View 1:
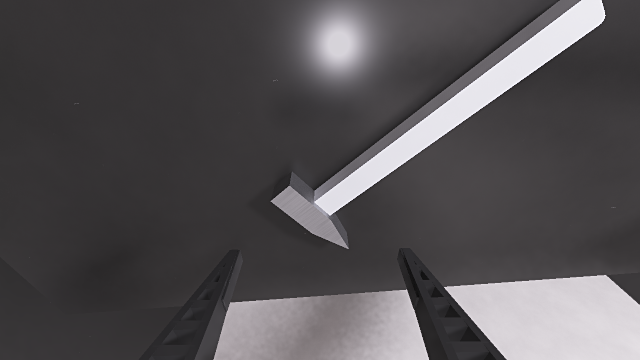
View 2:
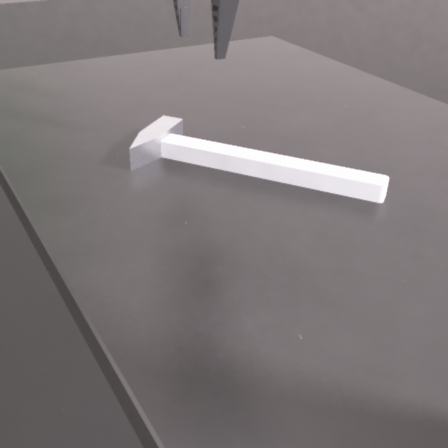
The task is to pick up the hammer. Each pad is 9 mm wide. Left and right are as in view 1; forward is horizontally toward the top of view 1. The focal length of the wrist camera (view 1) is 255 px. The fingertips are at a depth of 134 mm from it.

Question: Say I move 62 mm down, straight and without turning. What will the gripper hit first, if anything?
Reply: Nothing

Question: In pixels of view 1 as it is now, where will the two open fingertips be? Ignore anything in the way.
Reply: [263, 188] and [375, 187]

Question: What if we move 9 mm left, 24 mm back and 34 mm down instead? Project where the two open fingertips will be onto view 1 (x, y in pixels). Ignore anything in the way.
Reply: [246, 240] and [365, 239]

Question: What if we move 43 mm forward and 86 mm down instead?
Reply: [261, 120] and [376, 119]

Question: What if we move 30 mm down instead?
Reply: [253, 217] and [385, 216]

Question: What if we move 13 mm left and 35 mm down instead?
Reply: [235, 212] and [363, 211]
